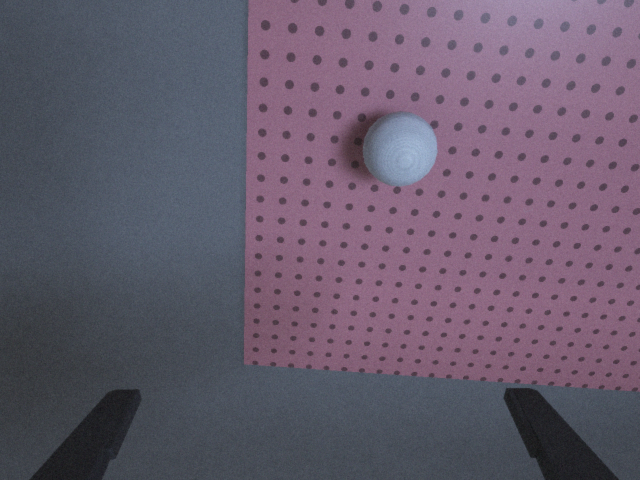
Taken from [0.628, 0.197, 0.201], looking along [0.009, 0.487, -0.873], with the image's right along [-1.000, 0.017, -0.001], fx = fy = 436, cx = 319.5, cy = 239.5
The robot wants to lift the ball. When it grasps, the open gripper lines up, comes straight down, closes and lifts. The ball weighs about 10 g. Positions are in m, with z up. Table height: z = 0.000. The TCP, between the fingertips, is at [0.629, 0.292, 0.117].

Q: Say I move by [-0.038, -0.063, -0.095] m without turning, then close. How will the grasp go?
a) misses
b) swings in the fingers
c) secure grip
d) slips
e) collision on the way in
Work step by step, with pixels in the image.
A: Open fingertips: [287, 89] and [540, 87]
Their height above the table: 0.021 m
Way in: clear.
Between the pads: nothing. They close 0.009 m to the side of it.
Answer: a

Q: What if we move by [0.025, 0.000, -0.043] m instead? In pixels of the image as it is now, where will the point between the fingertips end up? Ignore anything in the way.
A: [251, 298]

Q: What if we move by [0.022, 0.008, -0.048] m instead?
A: [265, 307]
